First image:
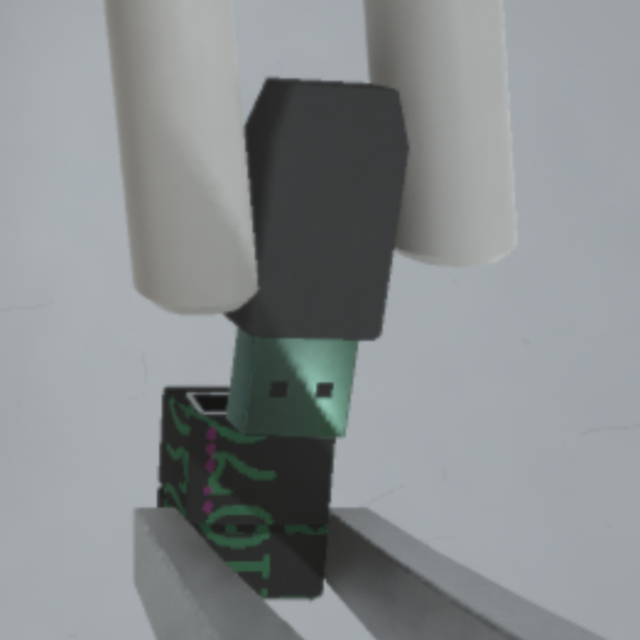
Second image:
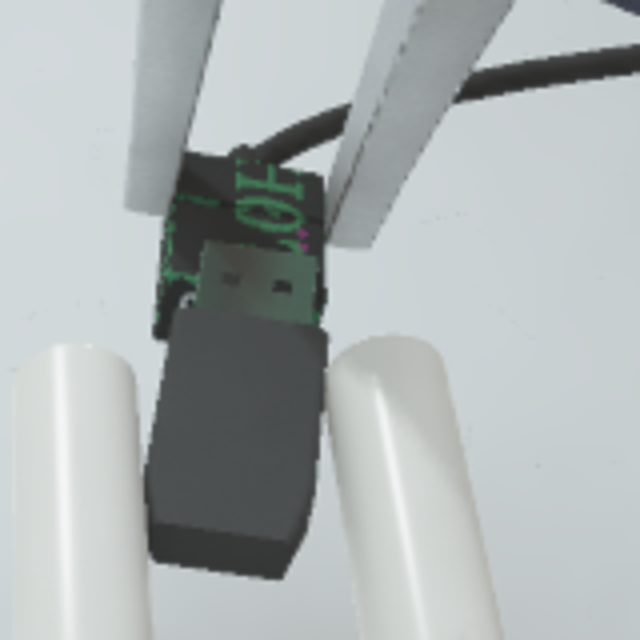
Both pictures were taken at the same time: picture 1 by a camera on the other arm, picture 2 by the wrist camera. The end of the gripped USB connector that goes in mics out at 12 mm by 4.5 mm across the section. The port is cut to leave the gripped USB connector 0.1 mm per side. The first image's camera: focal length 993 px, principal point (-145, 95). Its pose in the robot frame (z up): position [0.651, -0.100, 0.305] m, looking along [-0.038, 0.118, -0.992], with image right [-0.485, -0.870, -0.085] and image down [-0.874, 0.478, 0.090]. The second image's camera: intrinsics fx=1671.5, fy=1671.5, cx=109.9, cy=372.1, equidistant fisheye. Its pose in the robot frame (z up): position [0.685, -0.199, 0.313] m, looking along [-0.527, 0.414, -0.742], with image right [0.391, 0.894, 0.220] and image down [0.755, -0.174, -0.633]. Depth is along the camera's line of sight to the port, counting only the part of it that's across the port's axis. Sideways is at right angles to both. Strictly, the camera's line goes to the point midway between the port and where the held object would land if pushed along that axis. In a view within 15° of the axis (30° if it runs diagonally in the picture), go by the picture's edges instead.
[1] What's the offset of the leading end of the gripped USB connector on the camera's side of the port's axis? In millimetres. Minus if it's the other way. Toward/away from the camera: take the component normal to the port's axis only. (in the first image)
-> +10.0

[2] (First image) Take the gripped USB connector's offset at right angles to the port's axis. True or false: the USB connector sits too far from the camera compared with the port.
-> False

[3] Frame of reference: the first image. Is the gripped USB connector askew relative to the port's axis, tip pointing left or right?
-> left

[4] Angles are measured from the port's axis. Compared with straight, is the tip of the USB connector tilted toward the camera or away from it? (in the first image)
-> The tip is tilted 3° toward the camera.

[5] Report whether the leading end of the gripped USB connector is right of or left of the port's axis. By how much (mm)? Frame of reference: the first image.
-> 4.3 mm right

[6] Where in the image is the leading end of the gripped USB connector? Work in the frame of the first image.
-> (284, 428)

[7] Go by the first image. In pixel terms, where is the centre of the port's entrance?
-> (246, 403)

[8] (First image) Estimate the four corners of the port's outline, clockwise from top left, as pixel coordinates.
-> (190, 394), (287, 394), (304, 412), (203, 412)

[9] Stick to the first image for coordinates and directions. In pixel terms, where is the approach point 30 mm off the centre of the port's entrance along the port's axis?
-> (262, 168)

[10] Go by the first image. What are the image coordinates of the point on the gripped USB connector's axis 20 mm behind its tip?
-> (307, 258)

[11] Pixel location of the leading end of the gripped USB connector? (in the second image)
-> (259, 263)

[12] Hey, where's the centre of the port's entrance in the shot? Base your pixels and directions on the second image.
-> (238, 322)

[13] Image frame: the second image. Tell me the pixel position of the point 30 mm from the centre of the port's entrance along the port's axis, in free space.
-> (229, 528)

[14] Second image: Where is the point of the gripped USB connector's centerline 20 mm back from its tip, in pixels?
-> (241, 397)

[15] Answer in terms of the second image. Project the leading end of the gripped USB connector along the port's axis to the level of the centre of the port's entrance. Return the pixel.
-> (259, 248)

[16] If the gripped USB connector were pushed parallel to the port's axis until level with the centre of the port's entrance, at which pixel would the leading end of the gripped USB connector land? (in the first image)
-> (283, 448)
